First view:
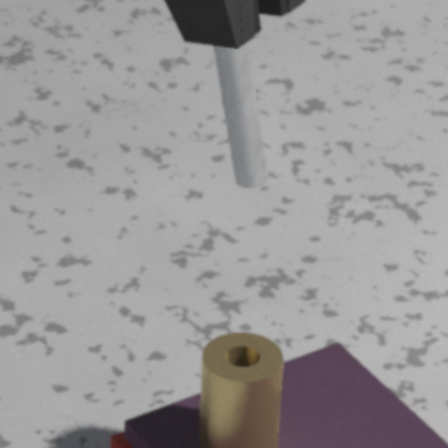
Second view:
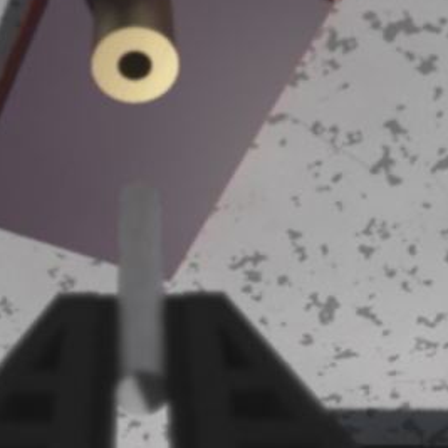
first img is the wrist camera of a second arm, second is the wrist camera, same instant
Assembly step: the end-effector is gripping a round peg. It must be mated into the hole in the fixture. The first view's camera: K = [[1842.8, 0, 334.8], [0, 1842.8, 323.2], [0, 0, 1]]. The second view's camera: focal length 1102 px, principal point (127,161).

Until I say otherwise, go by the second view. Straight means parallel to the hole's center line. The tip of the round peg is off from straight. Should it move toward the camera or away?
toward
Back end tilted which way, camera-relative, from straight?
Toward the camera.
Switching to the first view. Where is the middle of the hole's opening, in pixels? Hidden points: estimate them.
(242,356)
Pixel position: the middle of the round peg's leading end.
(252,180)
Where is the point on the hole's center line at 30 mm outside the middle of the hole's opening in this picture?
(250,214)
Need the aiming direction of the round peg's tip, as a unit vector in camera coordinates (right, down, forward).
[0.12, 0.85, 0.51]
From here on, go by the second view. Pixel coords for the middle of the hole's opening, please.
(134,65)
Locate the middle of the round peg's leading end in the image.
(139,198)
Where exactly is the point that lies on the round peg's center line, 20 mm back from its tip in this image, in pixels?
(140,267)
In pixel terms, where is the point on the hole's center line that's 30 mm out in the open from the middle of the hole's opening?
(138,170)
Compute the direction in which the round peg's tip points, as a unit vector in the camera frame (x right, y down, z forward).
[0.00, -0.40, 0.92]
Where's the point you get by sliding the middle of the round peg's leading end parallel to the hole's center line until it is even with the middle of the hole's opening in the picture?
(135,65)
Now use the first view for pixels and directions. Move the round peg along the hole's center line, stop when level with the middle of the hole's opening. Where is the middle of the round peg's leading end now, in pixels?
(243,356)
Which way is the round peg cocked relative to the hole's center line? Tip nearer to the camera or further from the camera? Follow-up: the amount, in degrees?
6° nearer
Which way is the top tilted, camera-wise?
Away from the camera.
